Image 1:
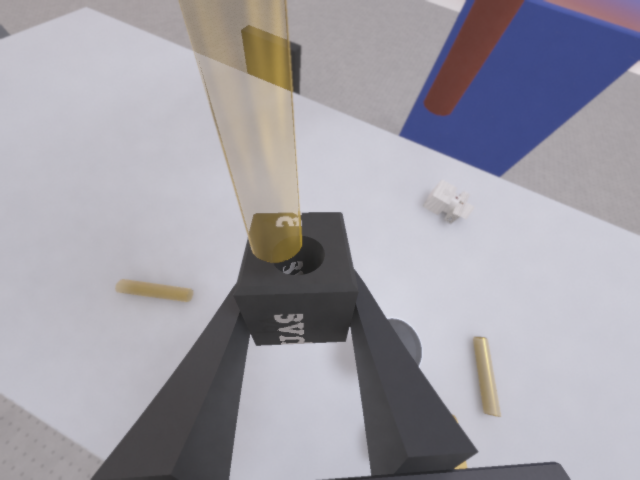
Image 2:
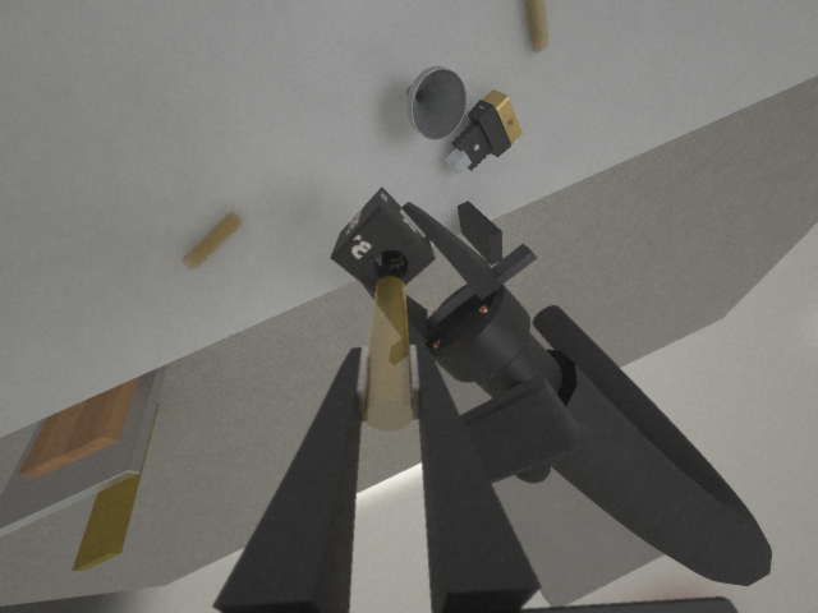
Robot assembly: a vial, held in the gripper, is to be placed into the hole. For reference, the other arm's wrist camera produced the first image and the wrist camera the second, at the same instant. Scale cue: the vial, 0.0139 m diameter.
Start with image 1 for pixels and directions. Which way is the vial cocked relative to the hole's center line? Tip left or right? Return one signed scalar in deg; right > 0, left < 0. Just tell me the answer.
+1
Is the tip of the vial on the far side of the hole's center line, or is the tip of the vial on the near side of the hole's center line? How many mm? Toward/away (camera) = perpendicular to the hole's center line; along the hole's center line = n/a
near side, 4 mm
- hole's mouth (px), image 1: (298, 253)
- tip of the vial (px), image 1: (277, 245)
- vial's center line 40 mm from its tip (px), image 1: (245, 64)
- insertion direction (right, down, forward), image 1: [-0.02, 0.71, 0.70]
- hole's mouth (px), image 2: (391, 266)
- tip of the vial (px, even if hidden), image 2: (390, 287)
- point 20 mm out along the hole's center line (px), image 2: (391, 287)
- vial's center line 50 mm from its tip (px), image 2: (389, 364)
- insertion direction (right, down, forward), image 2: [-0.05, -0.56, 0.82]
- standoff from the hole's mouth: 9 mm
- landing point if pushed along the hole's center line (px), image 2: (390, 279)
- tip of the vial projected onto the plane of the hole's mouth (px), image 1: (280, 265)
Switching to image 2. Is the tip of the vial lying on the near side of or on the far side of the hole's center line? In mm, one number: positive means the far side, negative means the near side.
+7
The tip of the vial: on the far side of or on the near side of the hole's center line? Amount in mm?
far side, 7 mm
